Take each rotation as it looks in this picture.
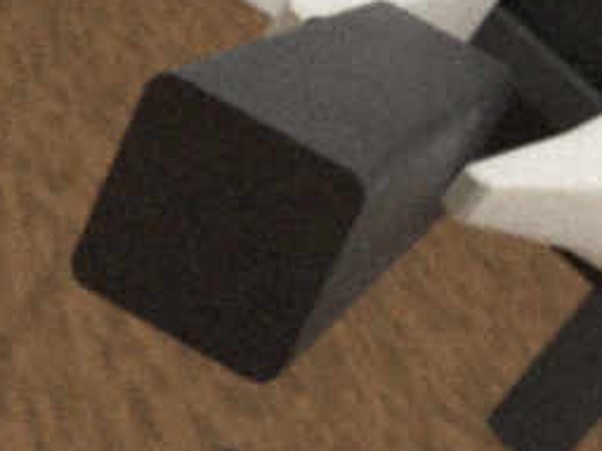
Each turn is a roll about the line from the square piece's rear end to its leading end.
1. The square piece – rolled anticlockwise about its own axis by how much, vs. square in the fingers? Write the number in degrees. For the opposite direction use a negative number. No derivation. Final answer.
10

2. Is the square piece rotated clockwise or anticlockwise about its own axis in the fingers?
anticlockwise
